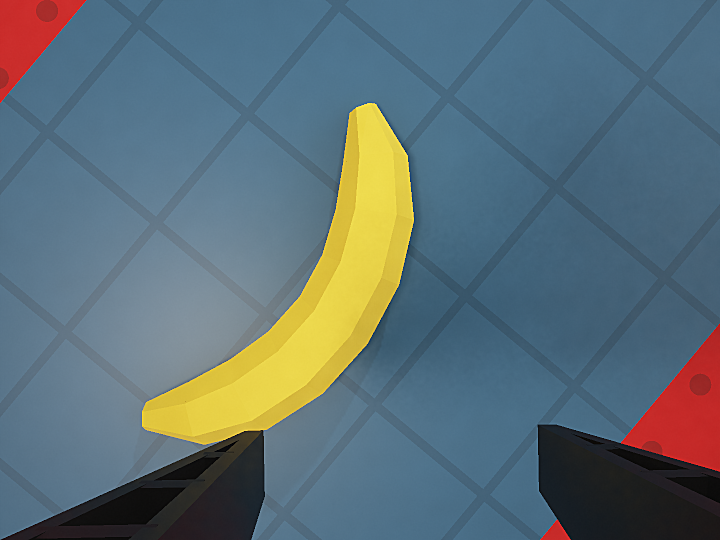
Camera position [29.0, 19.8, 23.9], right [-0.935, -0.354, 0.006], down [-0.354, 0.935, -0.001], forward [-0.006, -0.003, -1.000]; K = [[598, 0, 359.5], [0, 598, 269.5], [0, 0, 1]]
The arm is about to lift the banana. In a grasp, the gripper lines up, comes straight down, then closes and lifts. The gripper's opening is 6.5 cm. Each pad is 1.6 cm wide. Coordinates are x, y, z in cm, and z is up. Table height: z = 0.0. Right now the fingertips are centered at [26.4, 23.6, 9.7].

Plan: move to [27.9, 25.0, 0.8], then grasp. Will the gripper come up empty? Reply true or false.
true
